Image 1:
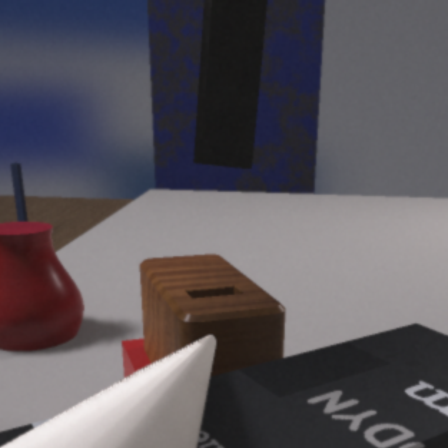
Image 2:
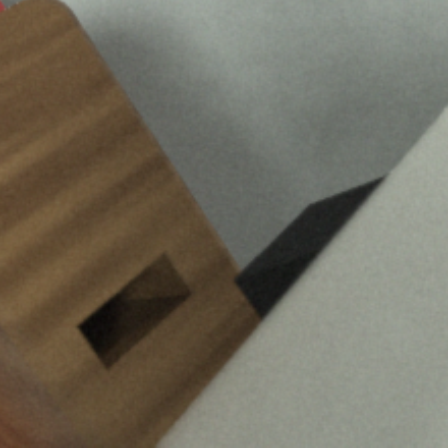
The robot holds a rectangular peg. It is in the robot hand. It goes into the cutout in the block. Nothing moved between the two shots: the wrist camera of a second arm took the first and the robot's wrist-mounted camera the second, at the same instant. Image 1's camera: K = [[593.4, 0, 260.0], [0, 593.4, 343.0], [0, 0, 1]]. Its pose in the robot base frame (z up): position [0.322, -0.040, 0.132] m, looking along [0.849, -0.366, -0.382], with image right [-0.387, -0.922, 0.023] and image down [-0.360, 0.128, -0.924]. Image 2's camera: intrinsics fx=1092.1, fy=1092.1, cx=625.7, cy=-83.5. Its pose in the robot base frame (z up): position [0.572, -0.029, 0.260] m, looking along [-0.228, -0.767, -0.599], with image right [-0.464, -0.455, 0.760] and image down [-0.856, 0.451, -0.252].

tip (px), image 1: (222, 166)
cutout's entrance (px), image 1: (214, 291)
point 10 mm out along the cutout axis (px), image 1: (213, 263)
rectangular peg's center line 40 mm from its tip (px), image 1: (233, 32)
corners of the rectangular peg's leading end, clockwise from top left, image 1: (193, 163), (200, 163), (251, 169), (243, 168)
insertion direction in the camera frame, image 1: [-0.02, 0.92, 0.38]
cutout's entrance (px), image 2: (138, 309)
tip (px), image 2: (288, 263)
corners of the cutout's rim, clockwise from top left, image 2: (78, 326), (165, 253), (193, 294), (108, 370)
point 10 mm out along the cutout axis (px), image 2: (168, 307)
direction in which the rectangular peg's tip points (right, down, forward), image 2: [-0.77, 0.37, 0.52]
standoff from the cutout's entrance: 41.9 mm
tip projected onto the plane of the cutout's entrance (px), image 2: (148, 278)
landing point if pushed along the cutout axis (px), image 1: (222, 288)
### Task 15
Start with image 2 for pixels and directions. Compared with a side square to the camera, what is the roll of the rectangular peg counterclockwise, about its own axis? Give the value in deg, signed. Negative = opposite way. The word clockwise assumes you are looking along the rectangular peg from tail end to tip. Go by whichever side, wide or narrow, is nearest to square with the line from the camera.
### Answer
24
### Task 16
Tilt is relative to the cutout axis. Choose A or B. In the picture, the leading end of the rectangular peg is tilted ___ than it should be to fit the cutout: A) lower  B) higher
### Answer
A
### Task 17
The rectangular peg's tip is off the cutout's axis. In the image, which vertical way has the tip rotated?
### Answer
Down
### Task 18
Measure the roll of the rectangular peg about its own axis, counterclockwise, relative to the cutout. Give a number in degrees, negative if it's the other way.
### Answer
0
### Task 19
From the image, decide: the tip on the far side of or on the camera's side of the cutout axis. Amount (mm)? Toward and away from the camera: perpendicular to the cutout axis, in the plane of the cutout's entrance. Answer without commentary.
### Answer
far side, 1.5 mm
